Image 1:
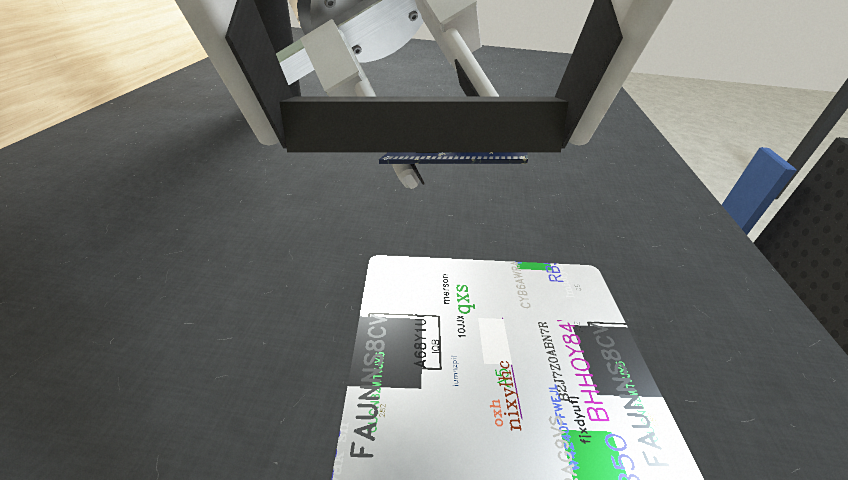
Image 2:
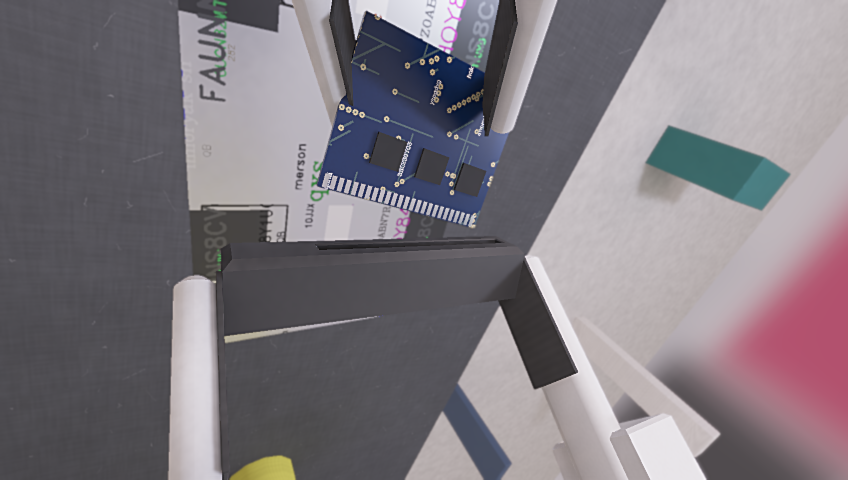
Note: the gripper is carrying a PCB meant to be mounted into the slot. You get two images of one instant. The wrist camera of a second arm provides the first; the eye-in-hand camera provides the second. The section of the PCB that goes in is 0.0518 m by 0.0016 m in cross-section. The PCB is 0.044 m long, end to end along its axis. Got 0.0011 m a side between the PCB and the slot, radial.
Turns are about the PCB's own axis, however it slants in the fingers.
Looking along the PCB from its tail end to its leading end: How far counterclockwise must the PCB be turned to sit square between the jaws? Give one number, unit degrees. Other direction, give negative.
-26
